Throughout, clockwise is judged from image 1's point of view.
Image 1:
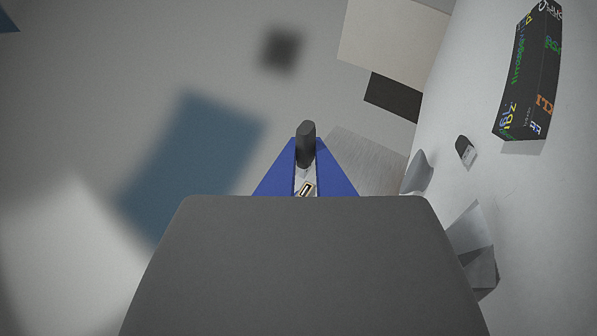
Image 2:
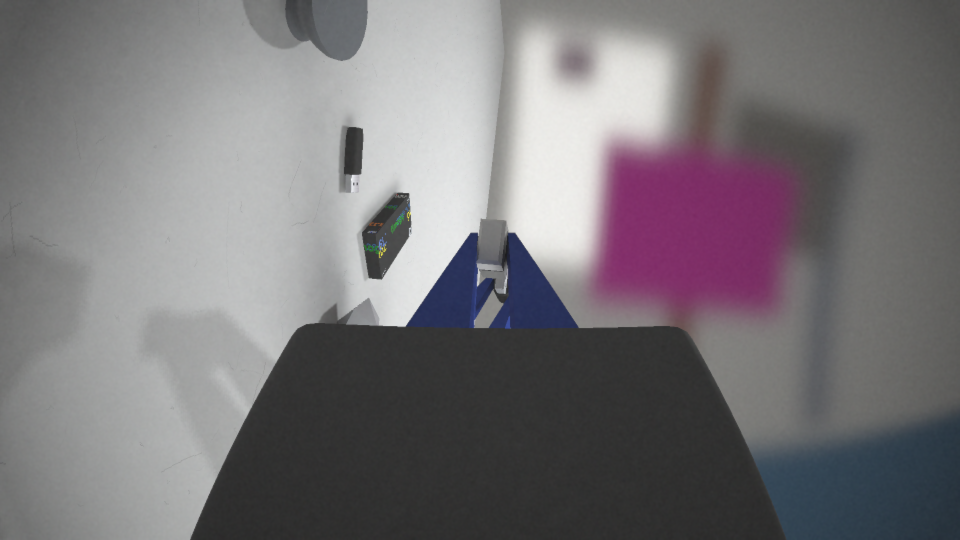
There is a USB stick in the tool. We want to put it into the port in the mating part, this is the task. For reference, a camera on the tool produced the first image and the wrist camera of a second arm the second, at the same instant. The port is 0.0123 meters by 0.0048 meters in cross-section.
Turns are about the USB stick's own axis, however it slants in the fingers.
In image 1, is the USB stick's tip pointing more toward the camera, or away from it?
Away

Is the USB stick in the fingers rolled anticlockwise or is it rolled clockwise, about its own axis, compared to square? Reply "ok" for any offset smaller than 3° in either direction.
Clockwise

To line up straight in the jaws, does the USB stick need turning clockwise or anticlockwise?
Anticlockwise
